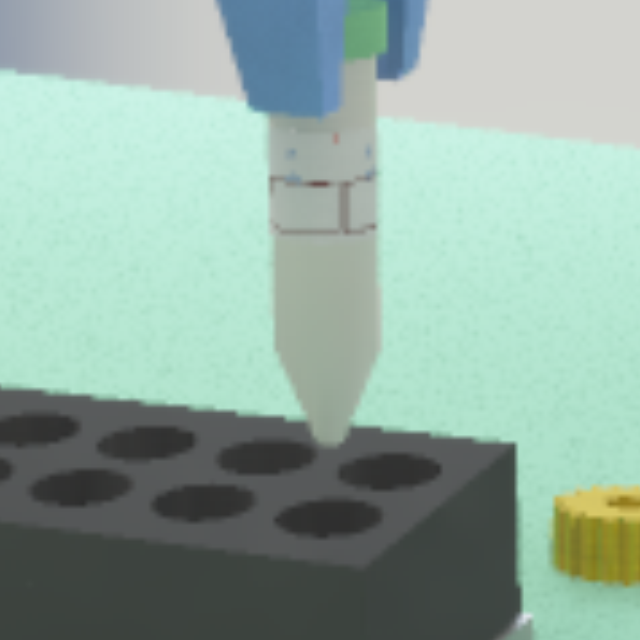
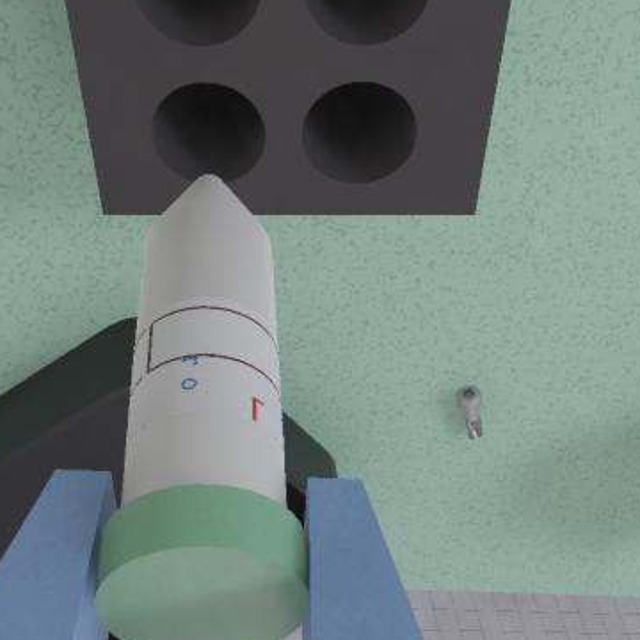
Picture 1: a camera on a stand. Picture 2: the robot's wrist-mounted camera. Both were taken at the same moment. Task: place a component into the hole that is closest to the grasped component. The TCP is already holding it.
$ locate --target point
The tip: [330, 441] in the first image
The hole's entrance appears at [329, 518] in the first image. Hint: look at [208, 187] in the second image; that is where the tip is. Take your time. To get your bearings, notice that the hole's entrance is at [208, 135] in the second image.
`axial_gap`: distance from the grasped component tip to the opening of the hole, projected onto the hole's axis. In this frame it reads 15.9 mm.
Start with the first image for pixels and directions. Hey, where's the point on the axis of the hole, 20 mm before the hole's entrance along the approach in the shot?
[323, 423]

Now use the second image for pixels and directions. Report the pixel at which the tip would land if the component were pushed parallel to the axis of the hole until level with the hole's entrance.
[214, 138]

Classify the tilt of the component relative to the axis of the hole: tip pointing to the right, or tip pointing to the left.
Left

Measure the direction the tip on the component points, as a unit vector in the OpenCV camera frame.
[-0.04, -0.74, 0.67]

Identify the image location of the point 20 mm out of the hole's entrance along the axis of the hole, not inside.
[200, 197]

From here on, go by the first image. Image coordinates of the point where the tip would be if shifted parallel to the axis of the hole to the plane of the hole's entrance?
[334, 516]

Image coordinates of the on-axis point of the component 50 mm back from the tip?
[323, 190]

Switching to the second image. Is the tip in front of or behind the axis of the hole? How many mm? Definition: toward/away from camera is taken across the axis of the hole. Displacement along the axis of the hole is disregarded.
Behind, 0.5 mm

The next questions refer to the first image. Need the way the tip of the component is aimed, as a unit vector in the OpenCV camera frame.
[0.01, 0.90, 0.44]

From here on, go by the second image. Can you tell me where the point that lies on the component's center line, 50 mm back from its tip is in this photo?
[206, 390]

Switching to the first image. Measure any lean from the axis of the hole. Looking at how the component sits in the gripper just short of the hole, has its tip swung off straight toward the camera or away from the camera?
Its tip has swung 2.8° toward the camera.

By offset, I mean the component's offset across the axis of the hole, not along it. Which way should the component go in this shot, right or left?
It should go left.
